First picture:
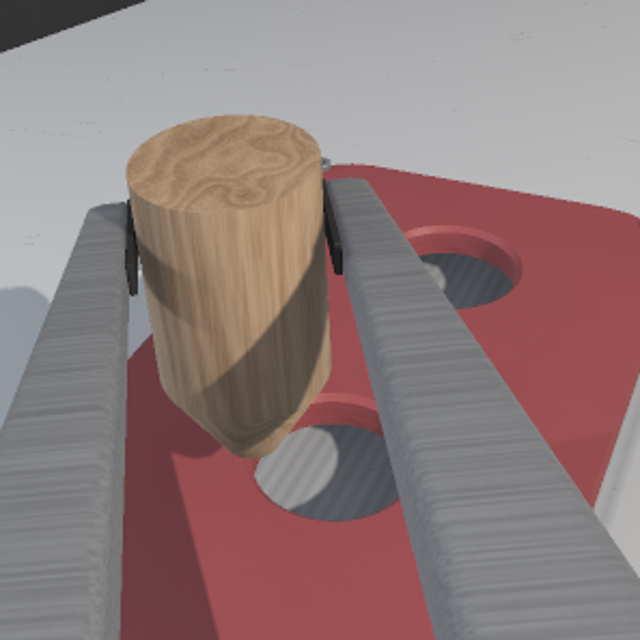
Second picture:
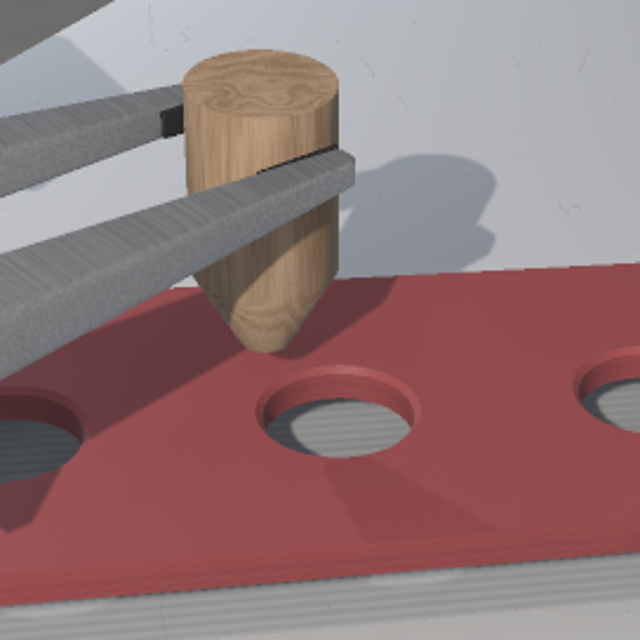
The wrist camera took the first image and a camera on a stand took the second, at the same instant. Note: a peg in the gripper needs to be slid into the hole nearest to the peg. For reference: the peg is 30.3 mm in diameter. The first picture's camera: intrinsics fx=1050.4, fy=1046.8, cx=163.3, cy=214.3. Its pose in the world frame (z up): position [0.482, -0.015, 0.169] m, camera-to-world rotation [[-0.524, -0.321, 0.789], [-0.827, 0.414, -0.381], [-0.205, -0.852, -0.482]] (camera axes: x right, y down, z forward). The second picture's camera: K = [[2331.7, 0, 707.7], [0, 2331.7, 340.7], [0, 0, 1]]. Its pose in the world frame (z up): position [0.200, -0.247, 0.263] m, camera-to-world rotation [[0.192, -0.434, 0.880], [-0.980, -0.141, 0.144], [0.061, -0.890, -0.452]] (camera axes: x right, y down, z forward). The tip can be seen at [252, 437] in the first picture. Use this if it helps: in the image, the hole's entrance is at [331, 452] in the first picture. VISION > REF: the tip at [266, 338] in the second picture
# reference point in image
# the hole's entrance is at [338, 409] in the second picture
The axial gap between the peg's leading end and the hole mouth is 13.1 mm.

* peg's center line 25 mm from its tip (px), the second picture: [264, 235]
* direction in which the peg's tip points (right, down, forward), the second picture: [-0.09, 0.84, 0.53]
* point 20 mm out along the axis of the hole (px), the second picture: [338, 330]
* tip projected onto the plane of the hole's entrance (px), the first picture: [257, 487]
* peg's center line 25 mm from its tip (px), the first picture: [241, 333]
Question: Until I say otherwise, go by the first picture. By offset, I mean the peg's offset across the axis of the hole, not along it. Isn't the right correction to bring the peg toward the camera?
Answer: No
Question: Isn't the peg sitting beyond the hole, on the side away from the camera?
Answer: No
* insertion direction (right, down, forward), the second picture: [-0.09, 0.84, 0.53]
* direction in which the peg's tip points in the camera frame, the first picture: [0.12, 0.84, 0.53]
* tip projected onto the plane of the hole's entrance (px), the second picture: [267, 390]
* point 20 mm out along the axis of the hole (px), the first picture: [327, 376]
